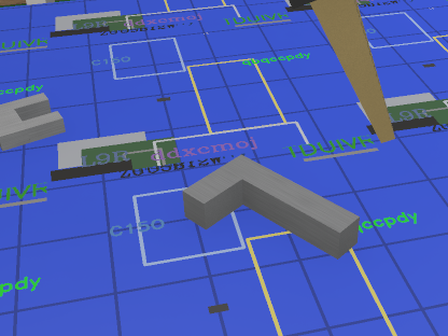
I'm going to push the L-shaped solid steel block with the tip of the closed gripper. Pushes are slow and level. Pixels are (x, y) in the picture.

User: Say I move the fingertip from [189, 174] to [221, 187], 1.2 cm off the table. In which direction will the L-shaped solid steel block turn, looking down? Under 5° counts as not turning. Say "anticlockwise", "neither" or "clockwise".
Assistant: neither
